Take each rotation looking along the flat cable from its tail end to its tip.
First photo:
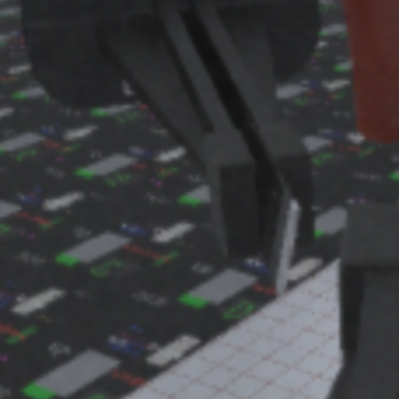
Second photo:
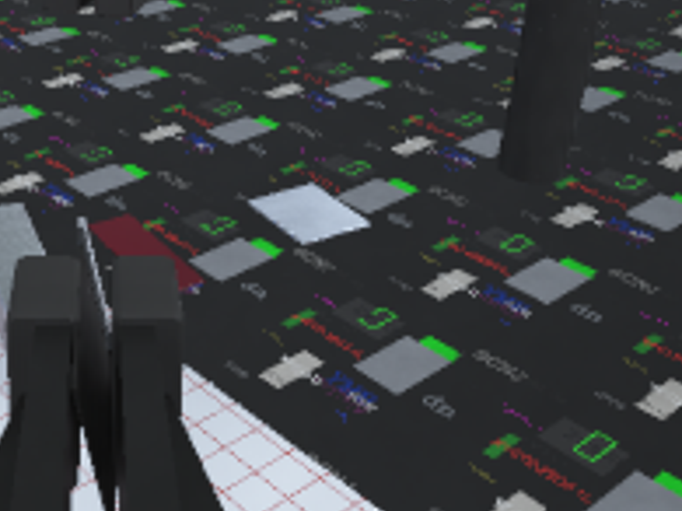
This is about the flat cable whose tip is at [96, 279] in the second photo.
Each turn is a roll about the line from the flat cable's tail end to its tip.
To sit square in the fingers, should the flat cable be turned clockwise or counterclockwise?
Clockwise
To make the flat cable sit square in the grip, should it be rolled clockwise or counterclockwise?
Clockwise
